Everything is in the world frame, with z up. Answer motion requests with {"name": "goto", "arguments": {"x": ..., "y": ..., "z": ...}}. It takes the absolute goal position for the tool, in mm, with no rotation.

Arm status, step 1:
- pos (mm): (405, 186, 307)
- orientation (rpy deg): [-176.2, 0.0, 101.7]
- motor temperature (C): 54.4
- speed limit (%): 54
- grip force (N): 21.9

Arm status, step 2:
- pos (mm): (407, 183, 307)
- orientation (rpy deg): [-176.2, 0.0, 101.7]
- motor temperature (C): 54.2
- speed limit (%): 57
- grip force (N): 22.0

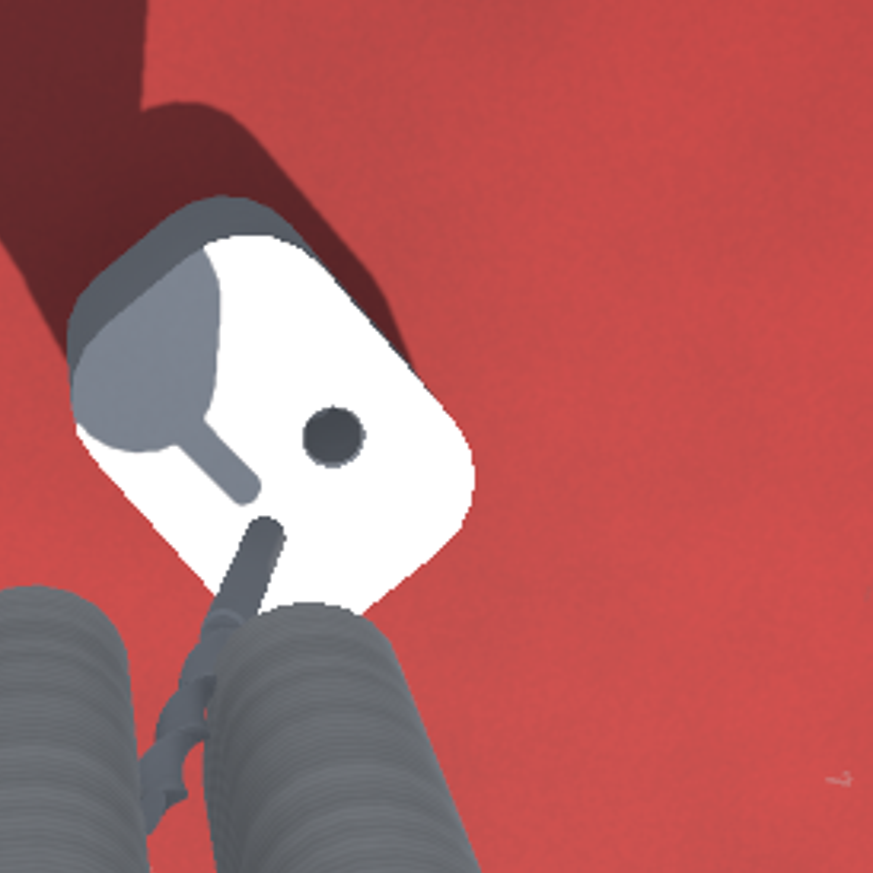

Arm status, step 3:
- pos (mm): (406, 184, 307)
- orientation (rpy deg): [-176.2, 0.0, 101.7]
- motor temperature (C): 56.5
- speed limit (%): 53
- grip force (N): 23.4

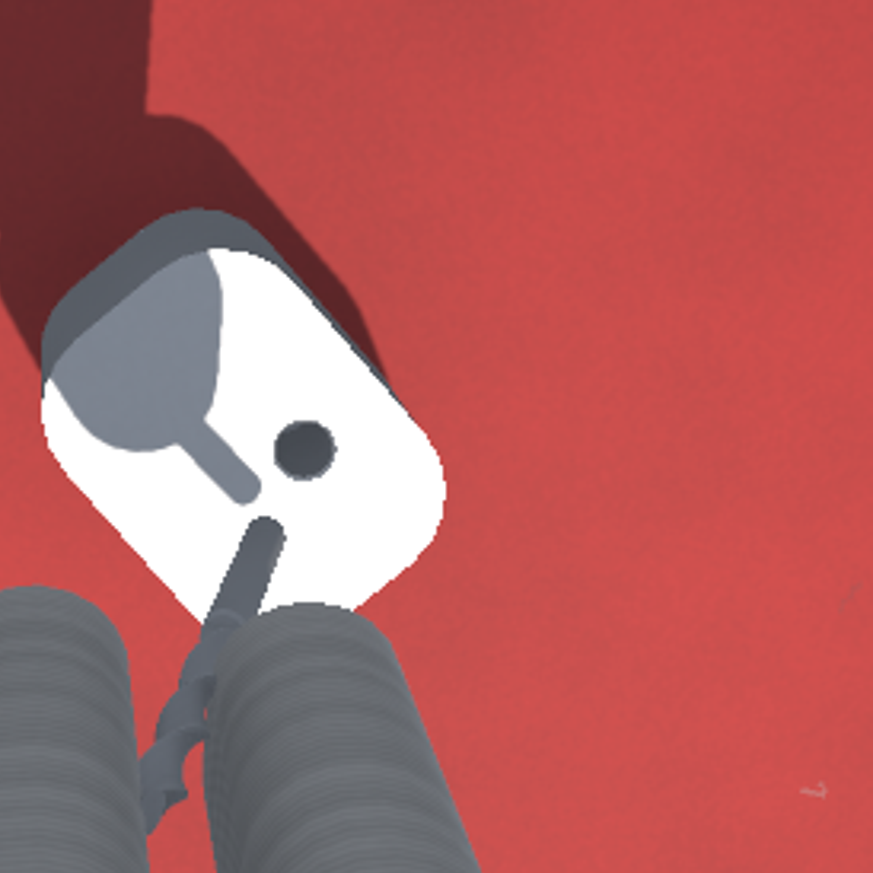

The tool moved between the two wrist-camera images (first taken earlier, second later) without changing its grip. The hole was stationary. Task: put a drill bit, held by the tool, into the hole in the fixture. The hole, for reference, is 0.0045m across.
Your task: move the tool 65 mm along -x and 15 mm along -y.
{"name": "goto", "arguments": {"x": 341, "y": 169, "z": 307}}
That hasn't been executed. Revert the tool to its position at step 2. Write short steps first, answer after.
Now at (406, 184, 307)
Move by (1, -1, 0)
x: 406 + 1 = 407
y: 184 - 1 = 183
z: 307 + 0 = 307
Answer: {"name": "goto", "arguments": {"x": 407, "y": 183, "z": 307}}
